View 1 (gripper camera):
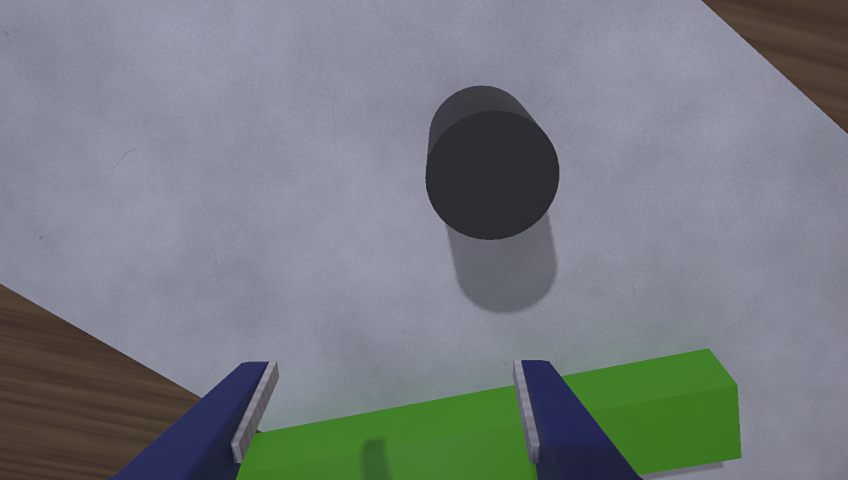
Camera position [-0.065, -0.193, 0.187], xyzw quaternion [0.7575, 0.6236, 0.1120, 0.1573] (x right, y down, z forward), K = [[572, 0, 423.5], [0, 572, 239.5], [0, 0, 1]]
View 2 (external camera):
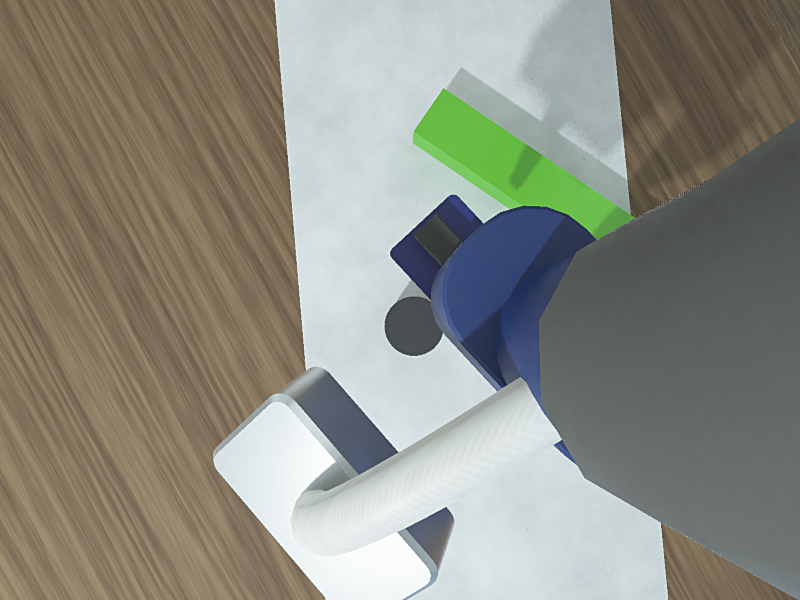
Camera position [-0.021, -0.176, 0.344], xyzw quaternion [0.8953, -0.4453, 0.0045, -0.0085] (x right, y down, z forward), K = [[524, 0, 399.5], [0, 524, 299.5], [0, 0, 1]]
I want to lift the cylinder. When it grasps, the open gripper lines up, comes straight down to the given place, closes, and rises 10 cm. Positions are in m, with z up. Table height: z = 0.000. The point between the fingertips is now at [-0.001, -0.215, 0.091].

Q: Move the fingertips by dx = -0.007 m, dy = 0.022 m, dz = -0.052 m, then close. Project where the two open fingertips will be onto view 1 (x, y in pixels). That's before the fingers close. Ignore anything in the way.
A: [397, 226] and [567, 223]

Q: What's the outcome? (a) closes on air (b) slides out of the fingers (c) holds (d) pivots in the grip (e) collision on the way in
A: b
